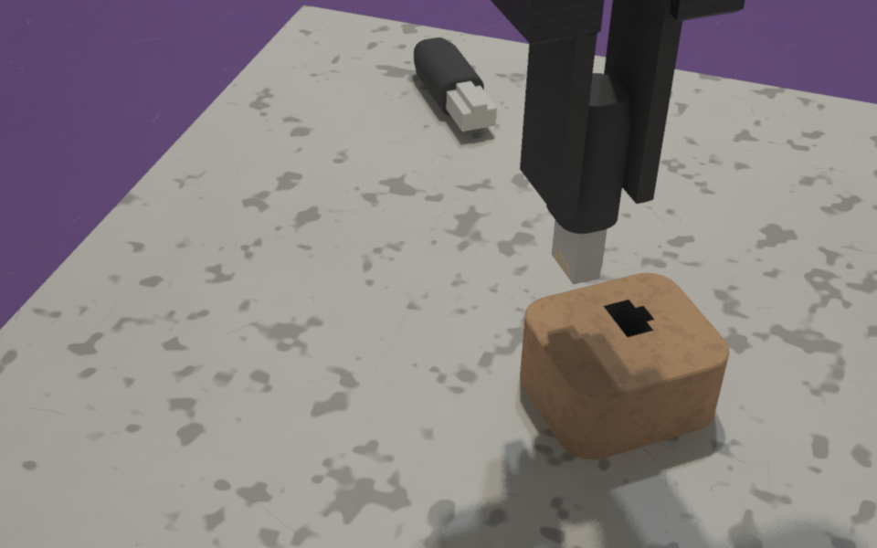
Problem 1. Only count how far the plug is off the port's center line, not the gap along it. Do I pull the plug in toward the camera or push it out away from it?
Push it out away from the camera, 5.4 mm.

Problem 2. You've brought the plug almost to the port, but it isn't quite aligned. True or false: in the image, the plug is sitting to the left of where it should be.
True

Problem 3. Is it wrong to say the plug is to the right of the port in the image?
Yes

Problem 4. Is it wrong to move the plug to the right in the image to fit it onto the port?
No
